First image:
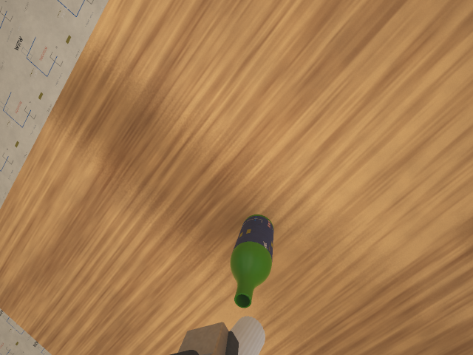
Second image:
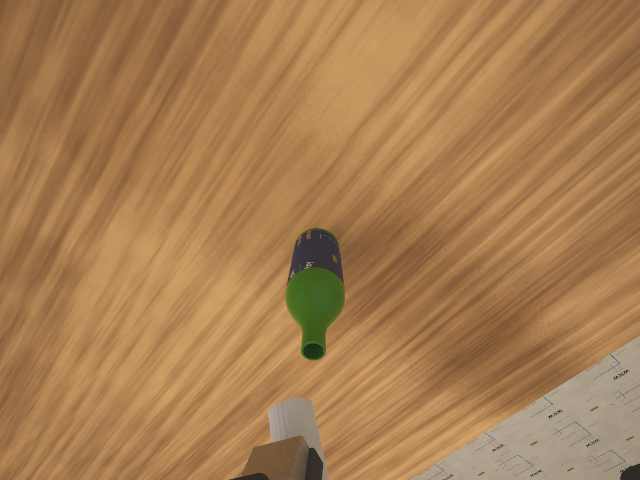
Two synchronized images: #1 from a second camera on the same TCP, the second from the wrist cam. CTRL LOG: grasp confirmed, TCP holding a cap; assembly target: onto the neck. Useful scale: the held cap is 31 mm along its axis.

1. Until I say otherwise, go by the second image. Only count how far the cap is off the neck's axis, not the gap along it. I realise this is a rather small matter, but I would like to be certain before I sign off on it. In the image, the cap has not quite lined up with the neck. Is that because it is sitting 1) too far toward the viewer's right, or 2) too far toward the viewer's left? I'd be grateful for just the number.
2
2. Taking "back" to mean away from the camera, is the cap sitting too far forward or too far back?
too far back
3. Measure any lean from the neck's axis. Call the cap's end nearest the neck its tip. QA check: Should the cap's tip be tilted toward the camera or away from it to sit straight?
The tip should be tilted 15.0° away from the camera.
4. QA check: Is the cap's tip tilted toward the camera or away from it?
The tip is tilted 15.0° toward the camera.
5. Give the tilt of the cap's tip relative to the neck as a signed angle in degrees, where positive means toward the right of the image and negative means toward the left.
-15.4°
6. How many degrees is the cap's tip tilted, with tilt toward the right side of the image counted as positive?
-15.4°
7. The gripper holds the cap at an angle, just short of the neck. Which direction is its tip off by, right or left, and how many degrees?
Left, 15.4 degrees
